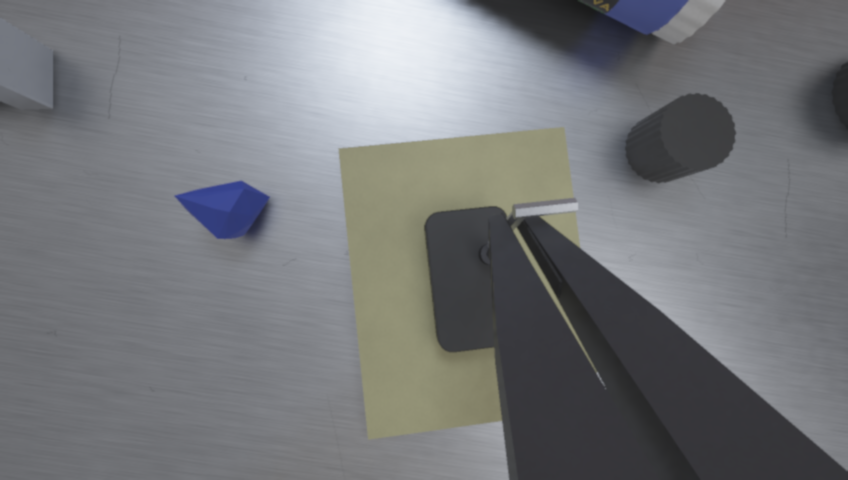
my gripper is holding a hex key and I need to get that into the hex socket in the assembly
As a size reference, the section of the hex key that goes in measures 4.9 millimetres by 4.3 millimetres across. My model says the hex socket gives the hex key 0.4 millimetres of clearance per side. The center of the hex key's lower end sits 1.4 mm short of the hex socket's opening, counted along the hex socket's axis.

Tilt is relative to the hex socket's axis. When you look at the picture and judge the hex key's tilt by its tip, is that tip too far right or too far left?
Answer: The tip is too far right.
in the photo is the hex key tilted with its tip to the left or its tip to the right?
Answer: right
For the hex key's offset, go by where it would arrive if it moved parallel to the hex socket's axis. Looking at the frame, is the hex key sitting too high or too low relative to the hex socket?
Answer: Too high
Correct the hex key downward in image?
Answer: Yes
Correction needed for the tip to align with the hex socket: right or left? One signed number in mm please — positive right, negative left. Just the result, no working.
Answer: 0.2
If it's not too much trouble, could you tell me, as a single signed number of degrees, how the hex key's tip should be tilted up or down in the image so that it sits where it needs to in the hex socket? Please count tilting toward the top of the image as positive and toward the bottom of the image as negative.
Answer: +10°
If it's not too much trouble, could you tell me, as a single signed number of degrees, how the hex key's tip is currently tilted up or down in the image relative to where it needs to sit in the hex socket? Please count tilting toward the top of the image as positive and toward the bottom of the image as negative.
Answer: -10°
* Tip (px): [492, 245]
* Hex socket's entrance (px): [492, 253]
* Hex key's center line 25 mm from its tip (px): [504, 230]
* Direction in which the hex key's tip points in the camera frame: [-0.03, 0.23, 0.97]
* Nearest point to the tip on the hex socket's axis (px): [492, 253]
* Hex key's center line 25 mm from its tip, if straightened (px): [506, 242]
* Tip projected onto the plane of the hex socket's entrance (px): [491, 245]
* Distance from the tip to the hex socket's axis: 3.7 mm
